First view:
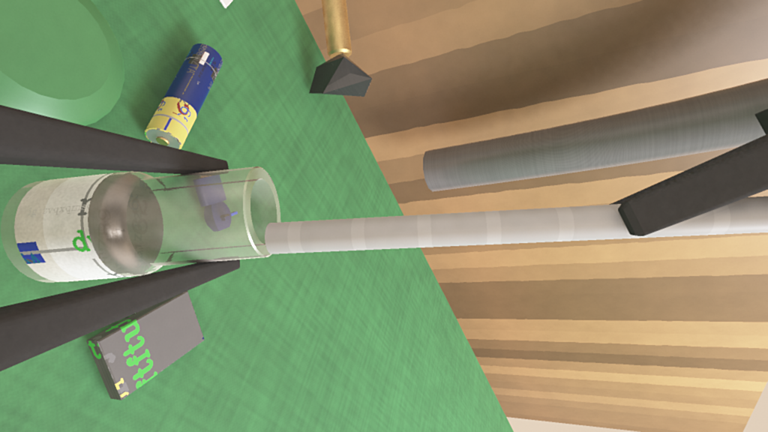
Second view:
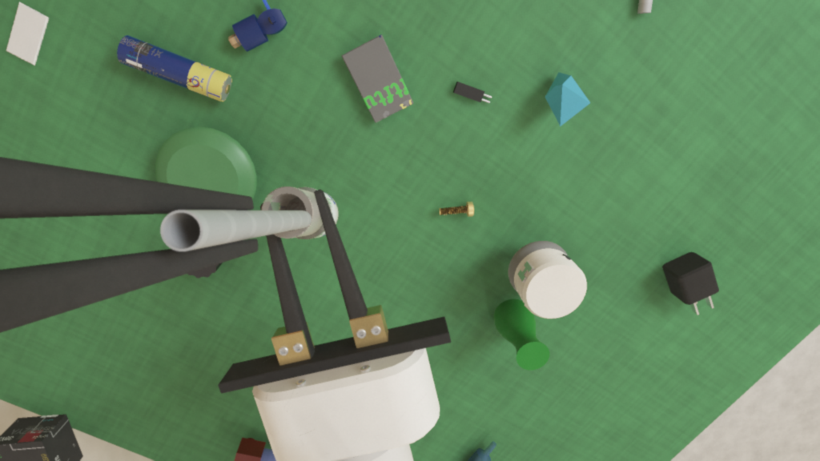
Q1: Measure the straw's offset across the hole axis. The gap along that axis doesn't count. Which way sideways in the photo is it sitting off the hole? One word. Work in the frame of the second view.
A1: right

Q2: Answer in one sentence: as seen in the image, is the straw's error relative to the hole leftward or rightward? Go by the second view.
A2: Its error is rightward.

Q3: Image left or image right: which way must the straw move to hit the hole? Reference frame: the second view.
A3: Image left

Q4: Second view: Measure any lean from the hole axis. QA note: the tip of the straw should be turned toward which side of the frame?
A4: Right

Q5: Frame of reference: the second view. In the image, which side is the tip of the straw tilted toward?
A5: Left

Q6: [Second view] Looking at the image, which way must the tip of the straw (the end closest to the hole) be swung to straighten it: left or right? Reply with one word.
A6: right

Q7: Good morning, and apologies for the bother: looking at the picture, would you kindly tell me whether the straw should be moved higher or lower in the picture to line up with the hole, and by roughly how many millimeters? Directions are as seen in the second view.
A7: Higher, by 3.2 mm

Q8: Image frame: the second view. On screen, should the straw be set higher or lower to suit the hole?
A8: higher
